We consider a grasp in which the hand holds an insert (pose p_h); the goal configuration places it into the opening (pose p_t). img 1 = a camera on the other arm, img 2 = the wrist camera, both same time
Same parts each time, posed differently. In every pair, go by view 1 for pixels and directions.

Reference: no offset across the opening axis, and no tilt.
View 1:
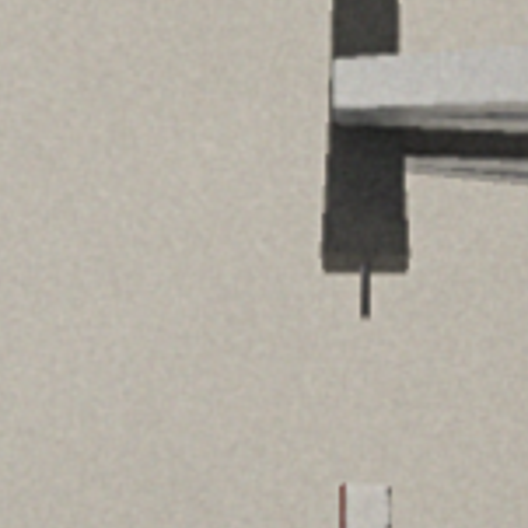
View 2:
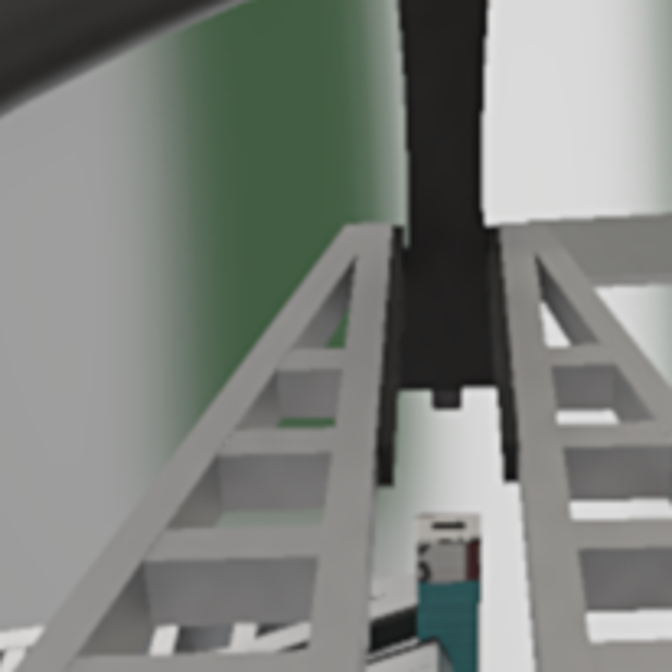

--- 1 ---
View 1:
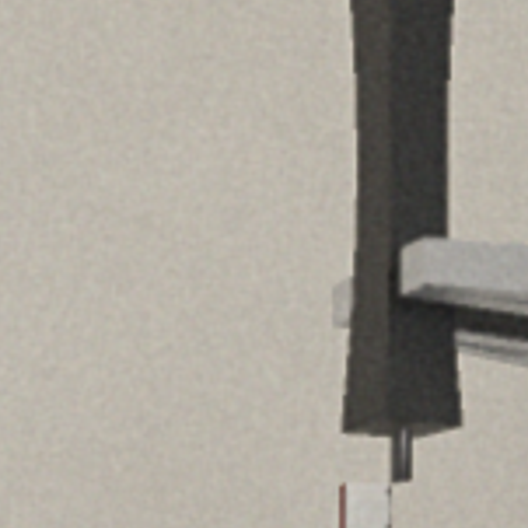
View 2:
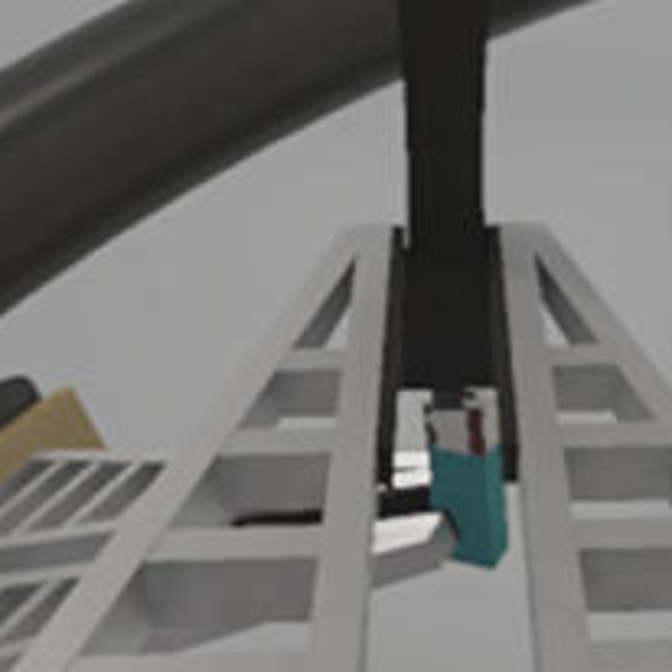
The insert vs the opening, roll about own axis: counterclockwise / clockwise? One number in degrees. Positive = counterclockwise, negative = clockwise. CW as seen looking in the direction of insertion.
26
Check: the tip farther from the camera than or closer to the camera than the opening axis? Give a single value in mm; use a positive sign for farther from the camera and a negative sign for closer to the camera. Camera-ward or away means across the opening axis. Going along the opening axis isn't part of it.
0

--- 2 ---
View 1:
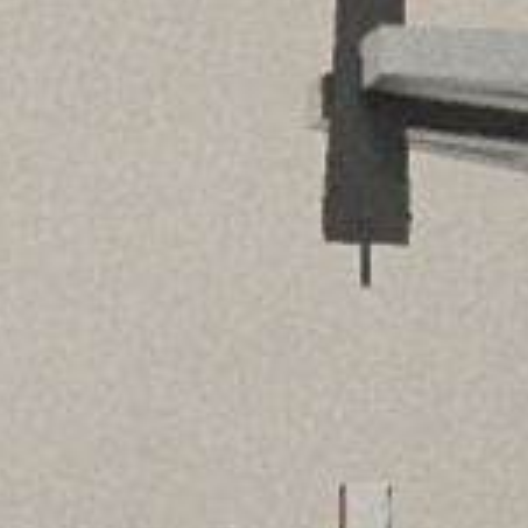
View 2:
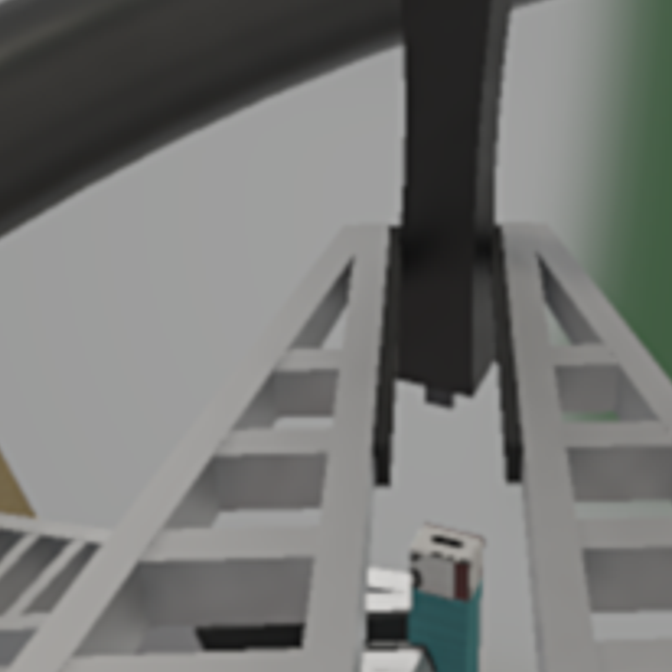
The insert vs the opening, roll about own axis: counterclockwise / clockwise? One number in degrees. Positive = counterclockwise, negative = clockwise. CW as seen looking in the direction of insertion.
0
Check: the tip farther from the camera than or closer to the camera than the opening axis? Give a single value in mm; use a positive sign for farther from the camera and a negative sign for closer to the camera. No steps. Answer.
-1

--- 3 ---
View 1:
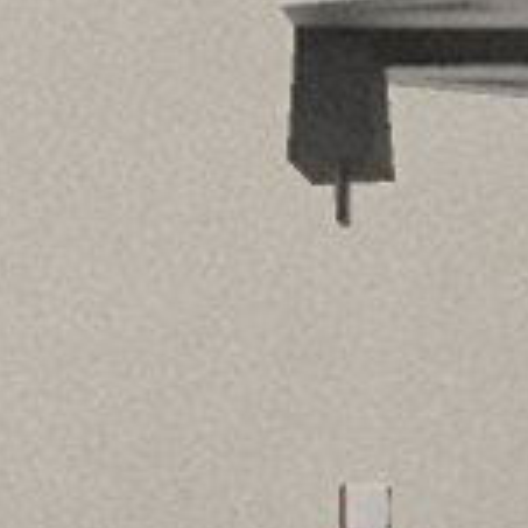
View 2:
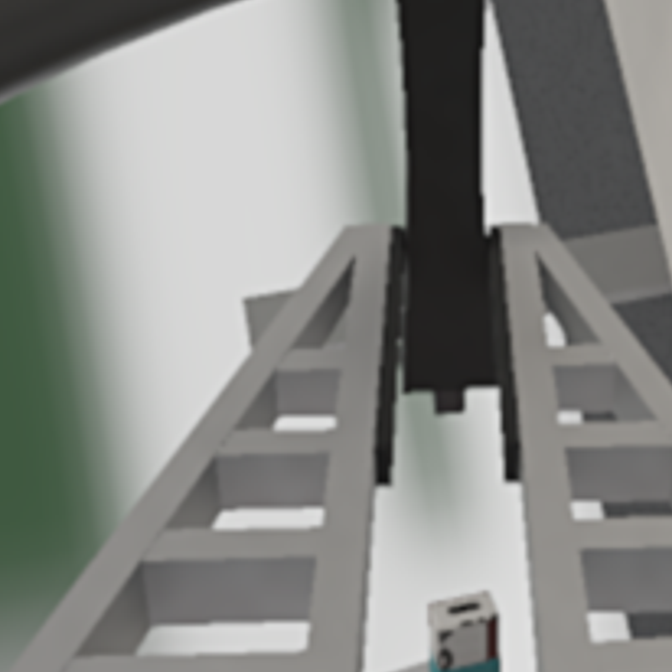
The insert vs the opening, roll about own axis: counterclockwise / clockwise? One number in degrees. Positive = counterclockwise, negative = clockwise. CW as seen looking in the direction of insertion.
-12
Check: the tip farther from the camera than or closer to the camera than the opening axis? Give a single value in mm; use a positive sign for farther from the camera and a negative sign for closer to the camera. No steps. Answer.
-1

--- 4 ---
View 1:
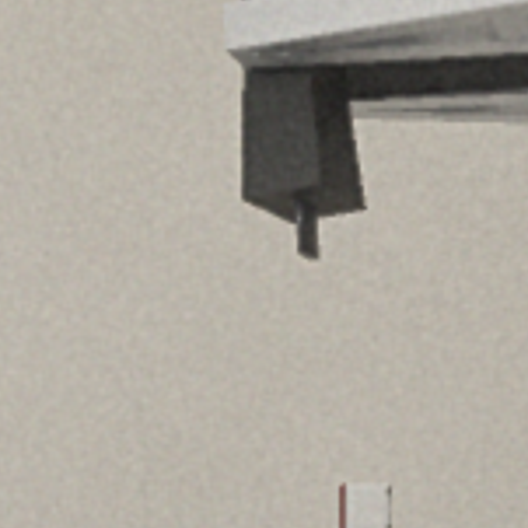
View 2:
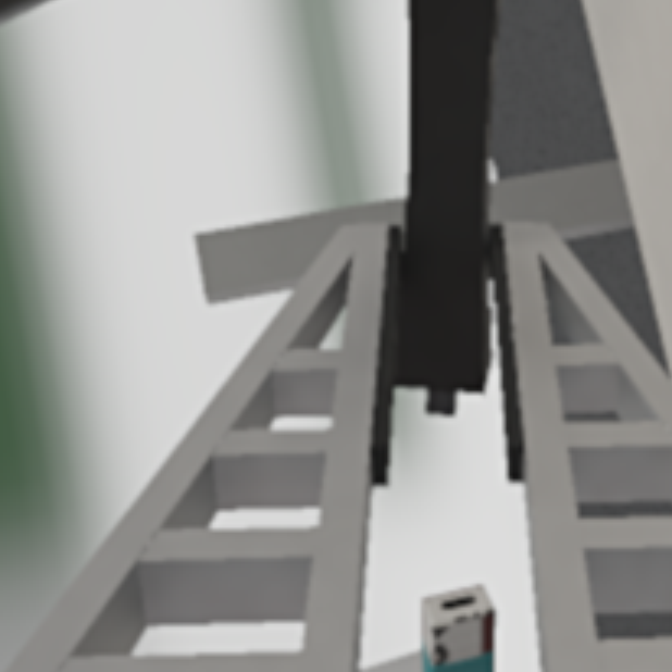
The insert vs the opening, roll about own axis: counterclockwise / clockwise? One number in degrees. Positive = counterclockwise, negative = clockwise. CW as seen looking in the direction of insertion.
-25
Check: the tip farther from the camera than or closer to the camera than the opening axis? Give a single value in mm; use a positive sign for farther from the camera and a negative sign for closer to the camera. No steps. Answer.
0

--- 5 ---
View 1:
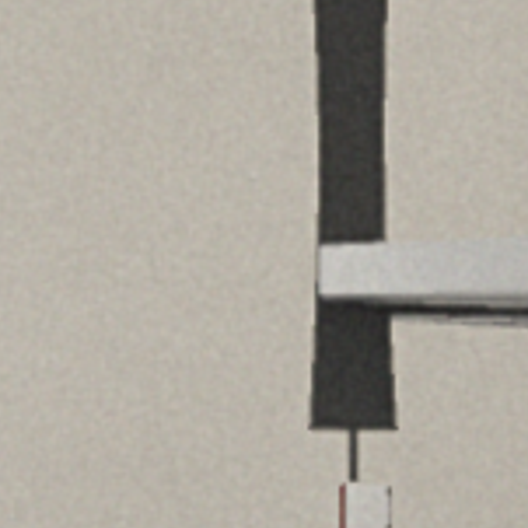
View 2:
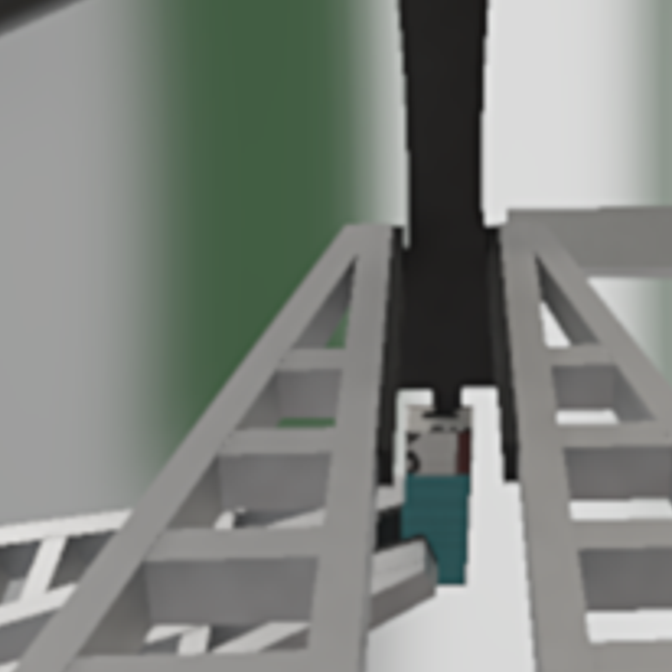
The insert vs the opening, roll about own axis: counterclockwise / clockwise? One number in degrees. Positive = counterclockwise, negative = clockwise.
0
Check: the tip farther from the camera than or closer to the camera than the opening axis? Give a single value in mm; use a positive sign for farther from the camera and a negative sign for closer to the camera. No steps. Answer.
1
